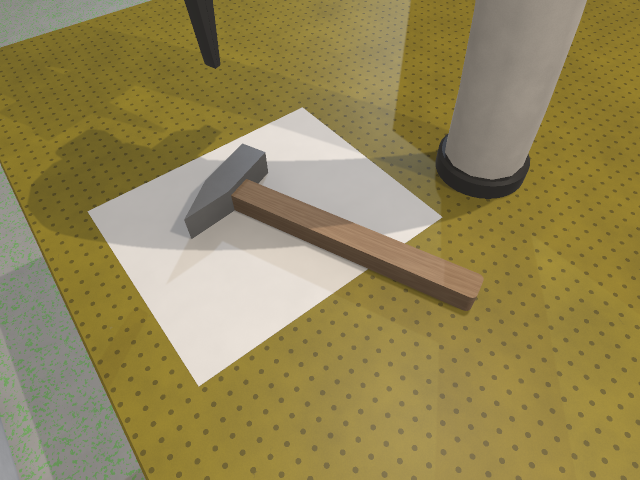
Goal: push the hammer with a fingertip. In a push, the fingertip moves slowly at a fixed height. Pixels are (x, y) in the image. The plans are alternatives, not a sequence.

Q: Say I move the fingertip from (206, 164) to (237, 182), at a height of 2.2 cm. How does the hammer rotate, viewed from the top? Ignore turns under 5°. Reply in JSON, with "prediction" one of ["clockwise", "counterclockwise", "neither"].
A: {"prediction": "neither"}

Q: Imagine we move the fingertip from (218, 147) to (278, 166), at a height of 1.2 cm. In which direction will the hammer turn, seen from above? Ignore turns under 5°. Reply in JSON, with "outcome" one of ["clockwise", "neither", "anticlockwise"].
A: {"outcome": "clockwise"}

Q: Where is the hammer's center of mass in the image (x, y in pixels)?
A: (244, 191)

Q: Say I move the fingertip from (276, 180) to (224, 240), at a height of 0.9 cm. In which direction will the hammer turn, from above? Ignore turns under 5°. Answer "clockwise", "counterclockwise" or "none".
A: clockwise

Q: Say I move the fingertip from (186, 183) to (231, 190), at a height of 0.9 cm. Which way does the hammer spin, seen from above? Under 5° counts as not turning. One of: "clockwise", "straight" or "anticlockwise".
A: straight

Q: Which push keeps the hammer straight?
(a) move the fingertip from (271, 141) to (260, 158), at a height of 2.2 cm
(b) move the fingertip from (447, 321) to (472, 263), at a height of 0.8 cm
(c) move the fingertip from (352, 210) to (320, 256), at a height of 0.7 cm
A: (a)

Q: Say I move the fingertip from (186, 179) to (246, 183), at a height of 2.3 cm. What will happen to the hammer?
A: It slides along with almost no turn.

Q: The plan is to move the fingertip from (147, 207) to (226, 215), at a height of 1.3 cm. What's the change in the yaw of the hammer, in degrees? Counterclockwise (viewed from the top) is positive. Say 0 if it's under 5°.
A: 27

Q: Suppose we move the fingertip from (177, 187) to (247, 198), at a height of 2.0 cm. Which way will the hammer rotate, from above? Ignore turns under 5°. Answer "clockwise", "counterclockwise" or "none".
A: counterclockwise

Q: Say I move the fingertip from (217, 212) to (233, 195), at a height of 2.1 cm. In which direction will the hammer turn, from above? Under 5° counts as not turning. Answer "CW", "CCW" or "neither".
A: neither
